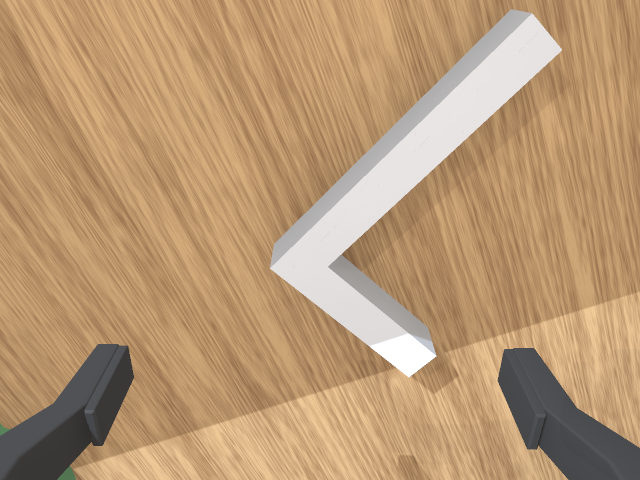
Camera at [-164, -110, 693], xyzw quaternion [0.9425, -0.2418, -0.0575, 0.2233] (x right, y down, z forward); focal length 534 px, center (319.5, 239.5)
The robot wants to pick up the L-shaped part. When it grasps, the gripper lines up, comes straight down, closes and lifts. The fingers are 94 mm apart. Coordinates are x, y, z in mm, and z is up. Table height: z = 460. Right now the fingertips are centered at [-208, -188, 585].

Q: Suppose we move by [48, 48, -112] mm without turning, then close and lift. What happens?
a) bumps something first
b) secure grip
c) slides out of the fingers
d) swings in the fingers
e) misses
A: a
